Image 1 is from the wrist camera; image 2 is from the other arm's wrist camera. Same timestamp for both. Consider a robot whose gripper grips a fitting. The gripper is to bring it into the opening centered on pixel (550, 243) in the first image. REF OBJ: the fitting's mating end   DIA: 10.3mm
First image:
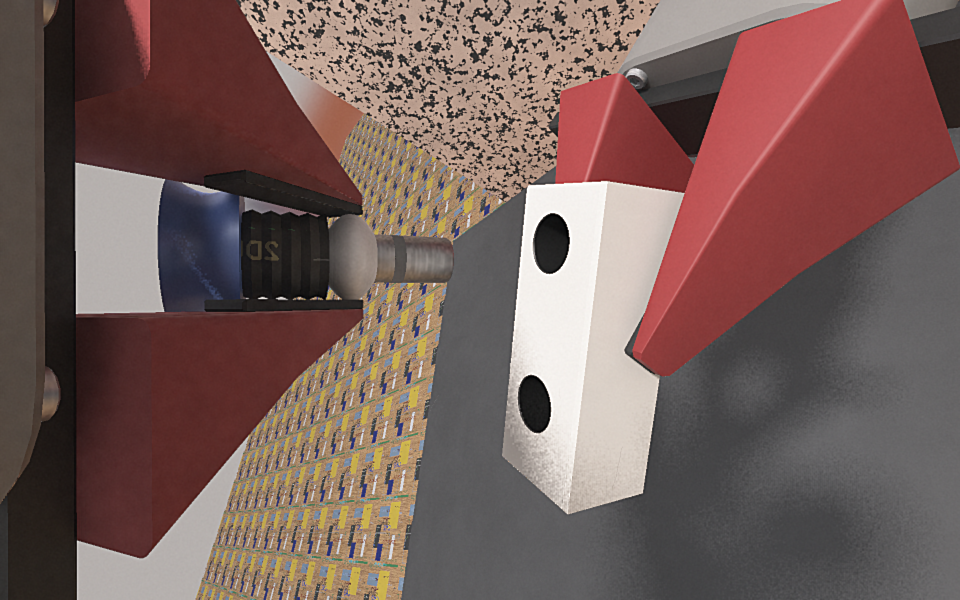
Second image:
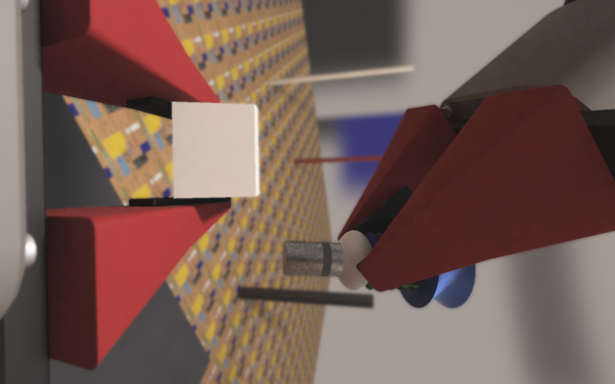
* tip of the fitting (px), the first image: [446, 260]
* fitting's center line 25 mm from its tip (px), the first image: [332, 257]
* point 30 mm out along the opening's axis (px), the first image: [389, 233]
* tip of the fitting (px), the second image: [284, 257]
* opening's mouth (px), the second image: [258, 159]
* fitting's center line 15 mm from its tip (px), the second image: [333, 259]
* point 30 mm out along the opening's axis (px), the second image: [364, 159]
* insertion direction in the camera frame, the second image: [-0.99, 0.02, -0.16]
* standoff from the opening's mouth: 7 mm
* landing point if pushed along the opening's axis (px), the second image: [260, 258]
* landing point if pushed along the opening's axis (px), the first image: [474, 261]
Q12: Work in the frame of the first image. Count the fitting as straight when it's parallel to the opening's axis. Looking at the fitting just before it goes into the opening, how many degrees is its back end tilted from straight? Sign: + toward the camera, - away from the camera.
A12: -5°
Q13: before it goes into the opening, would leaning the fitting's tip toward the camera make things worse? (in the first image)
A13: yes
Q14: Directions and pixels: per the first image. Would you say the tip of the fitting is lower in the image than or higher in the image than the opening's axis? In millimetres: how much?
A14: 4 mm lower
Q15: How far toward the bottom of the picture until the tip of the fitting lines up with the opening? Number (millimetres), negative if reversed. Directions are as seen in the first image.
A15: -4
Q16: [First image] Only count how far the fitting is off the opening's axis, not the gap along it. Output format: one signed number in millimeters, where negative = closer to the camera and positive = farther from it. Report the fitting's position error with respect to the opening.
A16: 29
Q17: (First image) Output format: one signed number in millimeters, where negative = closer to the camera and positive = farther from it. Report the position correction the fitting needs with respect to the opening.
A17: -29
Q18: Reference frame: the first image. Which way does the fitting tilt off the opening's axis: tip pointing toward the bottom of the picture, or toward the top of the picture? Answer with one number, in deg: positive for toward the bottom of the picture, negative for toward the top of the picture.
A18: -1
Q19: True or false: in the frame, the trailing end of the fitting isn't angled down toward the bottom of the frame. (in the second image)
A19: False
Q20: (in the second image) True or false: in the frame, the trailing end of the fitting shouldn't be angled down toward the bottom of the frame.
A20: True
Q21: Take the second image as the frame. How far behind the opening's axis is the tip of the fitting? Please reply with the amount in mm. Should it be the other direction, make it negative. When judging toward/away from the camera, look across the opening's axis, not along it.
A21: +8
